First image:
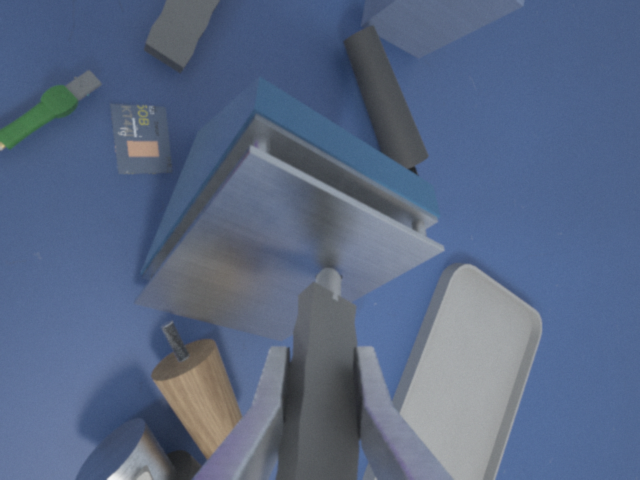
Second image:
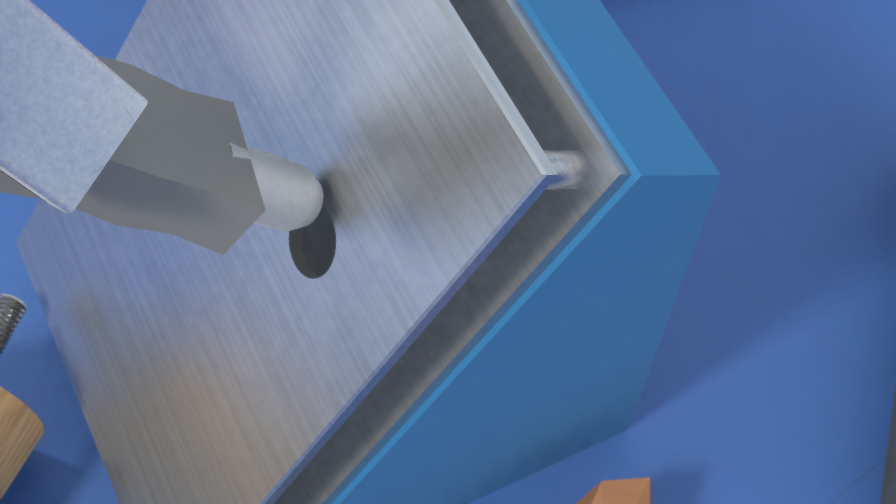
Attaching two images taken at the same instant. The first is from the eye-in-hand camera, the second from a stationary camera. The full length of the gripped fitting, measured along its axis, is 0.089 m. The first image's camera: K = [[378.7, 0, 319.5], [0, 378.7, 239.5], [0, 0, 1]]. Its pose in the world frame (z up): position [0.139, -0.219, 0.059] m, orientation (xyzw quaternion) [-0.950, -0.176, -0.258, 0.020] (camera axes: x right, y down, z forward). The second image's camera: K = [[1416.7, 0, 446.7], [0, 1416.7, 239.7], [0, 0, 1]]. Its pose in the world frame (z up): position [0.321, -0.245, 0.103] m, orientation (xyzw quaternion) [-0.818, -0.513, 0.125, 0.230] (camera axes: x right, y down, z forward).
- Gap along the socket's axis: 1.6 mm
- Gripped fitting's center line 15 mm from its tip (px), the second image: [222, 175]

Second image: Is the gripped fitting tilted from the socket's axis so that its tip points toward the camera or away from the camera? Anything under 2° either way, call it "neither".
neither
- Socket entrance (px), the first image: [328, 277]

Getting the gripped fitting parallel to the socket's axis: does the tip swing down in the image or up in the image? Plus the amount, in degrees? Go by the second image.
15.4° up

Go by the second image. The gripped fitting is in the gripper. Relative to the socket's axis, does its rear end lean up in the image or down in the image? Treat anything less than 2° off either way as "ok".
Up
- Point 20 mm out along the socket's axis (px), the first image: [329, 323]

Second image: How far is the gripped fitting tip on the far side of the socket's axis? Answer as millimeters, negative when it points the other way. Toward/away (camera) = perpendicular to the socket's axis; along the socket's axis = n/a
-1.4

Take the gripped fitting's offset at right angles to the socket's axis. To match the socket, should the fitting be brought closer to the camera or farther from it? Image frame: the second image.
Farther
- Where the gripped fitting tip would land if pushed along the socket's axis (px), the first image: [328, 270]
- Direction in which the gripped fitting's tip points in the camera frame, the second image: [0.71, 0.23, 0.67]
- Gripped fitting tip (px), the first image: [329, 274]
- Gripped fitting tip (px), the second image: [307, 202]
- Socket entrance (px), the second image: [311, 239]
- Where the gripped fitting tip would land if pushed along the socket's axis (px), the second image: [316, 202]
